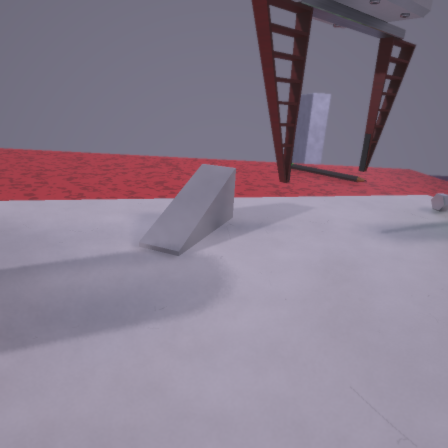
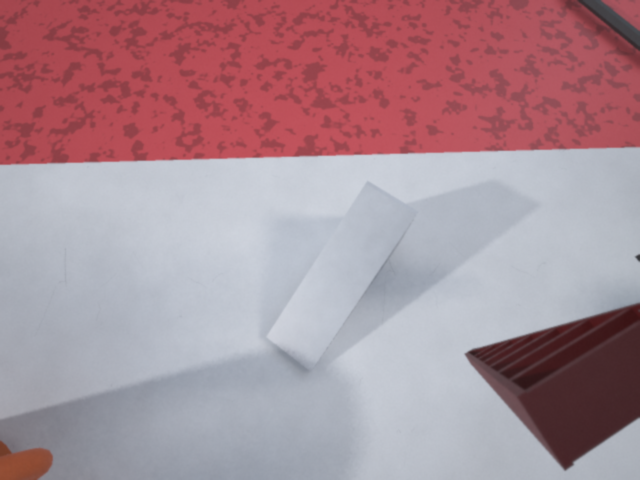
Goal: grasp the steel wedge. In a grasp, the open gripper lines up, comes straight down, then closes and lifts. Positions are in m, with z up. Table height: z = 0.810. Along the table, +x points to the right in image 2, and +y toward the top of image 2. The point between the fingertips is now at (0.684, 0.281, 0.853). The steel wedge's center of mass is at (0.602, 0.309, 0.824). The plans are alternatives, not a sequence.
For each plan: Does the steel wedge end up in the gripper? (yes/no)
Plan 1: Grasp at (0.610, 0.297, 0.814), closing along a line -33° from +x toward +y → yes
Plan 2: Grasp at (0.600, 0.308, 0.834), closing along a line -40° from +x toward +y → yes
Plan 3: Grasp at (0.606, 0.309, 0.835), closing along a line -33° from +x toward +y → yes
